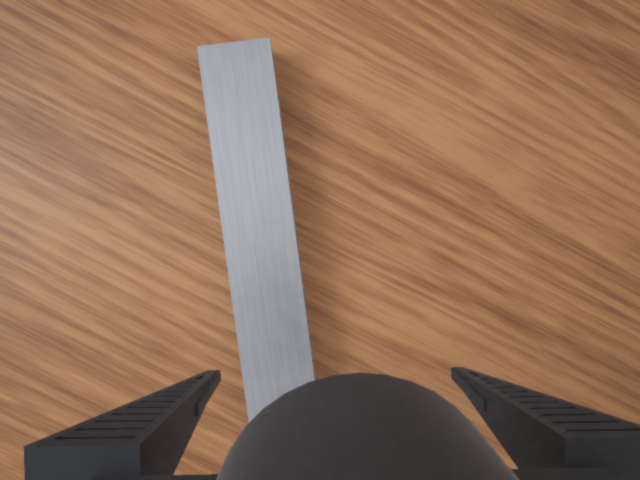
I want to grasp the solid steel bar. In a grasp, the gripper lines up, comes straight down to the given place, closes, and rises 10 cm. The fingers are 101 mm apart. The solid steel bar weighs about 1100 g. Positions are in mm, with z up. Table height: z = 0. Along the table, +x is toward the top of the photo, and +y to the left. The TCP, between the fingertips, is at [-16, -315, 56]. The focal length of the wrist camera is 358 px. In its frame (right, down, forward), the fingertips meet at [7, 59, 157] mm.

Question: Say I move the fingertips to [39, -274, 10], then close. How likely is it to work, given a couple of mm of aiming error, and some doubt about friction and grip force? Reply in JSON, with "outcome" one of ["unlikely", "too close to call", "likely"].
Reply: {"outcome": "likely"}

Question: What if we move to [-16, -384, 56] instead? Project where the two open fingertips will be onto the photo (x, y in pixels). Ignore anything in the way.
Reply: [378, 374] and [604, 371]

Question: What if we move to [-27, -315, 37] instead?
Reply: [231, 382] and [435, 379]
